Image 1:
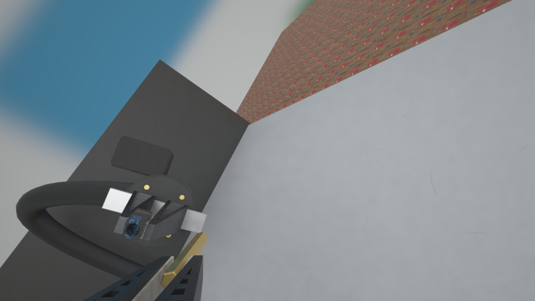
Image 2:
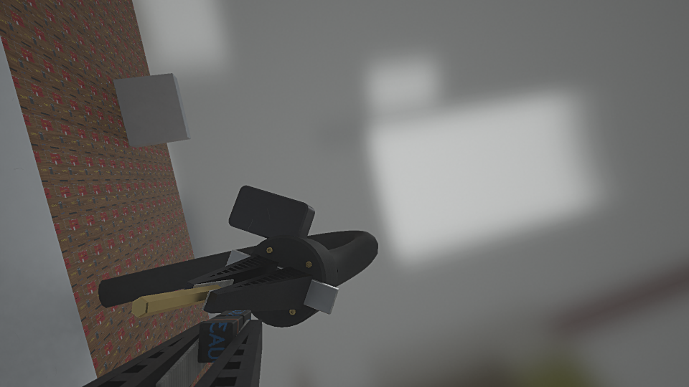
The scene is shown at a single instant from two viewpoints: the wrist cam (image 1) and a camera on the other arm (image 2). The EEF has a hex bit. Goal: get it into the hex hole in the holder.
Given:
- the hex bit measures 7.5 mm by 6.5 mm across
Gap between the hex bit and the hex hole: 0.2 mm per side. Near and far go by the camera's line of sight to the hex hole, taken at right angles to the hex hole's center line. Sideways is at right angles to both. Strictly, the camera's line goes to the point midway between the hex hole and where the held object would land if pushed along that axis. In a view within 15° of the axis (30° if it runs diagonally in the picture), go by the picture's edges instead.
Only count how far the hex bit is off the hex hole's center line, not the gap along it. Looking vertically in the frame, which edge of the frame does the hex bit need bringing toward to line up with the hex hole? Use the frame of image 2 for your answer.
The bottom edge
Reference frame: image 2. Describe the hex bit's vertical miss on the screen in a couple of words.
Too far up
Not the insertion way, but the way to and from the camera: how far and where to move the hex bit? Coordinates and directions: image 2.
31 mm closer to the camera
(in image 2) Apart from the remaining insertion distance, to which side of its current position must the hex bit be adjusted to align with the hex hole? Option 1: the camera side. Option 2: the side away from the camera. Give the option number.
1
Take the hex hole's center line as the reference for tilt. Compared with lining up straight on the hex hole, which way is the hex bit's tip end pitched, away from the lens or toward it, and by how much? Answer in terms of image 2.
Away from the lens, 11°
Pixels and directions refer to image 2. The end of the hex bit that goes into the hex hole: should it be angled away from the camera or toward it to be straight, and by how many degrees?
Toward the camera, 11°
